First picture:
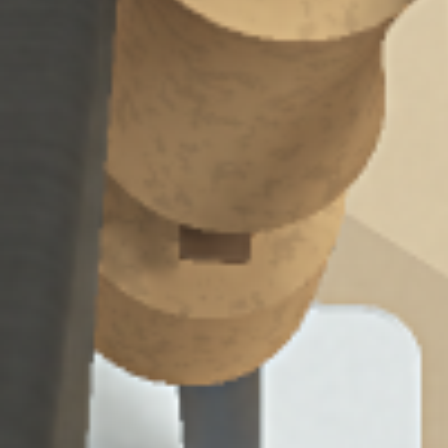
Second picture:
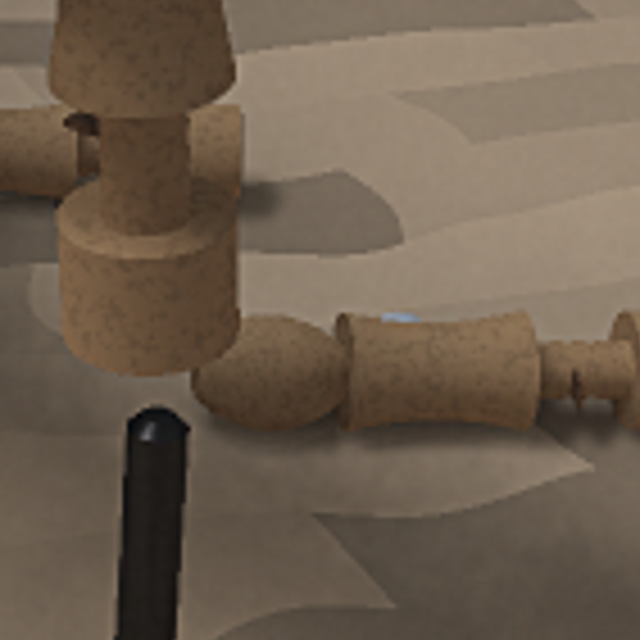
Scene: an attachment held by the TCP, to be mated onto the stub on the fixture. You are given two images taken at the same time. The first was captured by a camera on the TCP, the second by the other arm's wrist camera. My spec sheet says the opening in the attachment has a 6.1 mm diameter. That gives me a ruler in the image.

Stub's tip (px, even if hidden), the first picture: (212,264)
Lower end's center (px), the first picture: (184,258)
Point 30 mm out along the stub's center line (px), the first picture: (201,65)
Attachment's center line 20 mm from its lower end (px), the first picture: (219,132)
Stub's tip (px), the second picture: (158,414)
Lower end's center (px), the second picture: (150,330)
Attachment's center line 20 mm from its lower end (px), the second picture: (143,139)
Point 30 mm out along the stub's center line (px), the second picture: (177,114)
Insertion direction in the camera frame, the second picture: [0.02, 0.91, 0.42]
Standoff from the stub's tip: 7.3 mm
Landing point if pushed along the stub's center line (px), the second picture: (146,400)
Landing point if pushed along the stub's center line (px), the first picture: (188,300)
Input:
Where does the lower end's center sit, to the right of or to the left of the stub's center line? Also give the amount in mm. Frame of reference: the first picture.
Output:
1.7 mm left
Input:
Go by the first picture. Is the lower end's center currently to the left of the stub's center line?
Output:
Yes
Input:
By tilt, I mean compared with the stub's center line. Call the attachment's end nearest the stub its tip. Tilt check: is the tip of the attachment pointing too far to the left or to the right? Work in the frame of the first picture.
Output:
left
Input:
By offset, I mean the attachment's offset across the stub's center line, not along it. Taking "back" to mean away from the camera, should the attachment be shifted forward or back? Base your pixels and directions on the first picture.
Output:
back
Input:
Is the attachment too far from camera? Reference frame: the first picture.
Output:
No
